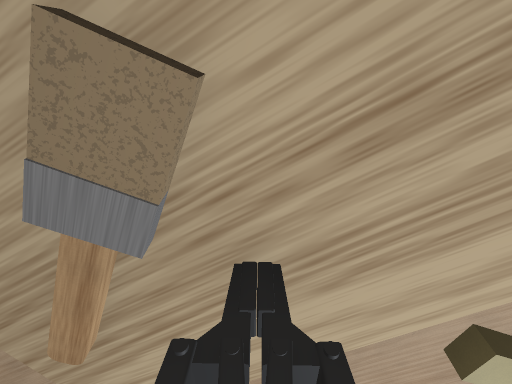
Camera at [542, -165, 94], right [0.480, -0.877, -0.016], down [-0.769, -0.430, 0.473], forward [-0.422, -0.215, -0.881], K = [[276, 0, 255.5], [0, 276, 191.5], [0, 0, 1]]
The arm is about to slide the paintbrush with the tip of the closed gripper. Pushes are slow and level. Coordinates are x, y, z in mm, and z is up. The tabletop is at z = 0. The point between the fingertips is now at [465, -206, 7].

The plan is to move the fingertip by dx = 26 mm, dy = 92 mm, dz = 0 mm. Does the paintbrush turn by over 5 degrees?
Yes

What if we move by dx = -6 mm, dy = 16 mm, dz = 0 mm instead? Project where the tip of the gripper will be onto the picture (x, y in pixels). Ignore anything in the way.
[218, 270]

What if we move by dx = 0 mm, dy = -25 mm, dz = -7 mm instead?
[303, 283]

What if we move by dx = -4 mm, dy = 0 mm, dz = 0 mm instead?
[253, 280]

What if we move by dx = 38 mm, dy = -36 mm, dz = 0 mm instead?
[383, 246]

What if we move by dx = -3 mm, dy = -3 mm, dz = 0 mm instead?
[259, 280]
